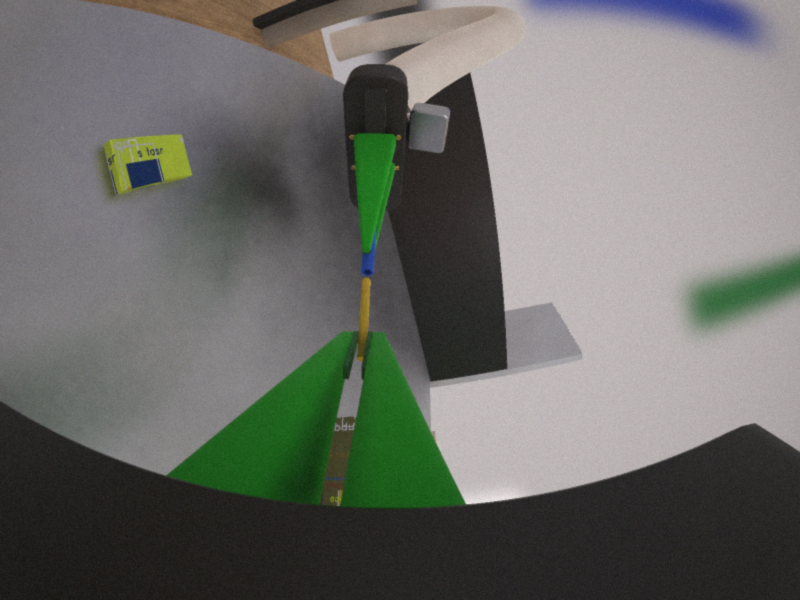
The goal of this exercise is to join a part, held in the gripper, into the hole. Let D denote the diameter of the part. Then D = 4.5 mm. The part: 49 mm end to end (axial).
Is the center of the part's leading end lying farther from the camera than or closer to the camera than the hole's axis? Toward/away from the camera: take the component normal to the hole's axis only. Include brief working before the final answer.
Tip at (366, 278), hole at (367, 272)
Gap along the axis ≈ 20.1 mm
Pushed straight in, it lands at (368, 250)
Its miss has a component of 21.9 px closer to the camera
Scale that way ≈ 1.04 px/mm
Offset = 21.9 / 1.04 = 21.1 mm
=> closer
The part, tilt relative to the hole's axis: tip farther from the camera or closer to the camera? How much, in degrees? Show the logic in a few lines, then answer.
Tip at (366, 278)
30 mm back along its center line: (363, 324)
If it were straight, that would be at (363, 328)
The difference has a component of 2.9 px closer to the camera
At about 0.94 px/mm, that's 2.9 / 0.94 = 3.1 mm
Its back end leans asin(3.1 / 30) = 6° that way, so its tip points farther from the camera
=> farther, 6°
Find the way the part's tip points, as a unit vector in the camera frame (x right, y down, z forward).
[-0.02, -0.77, 0.63]
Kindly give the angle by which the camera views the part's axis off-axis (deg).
48°
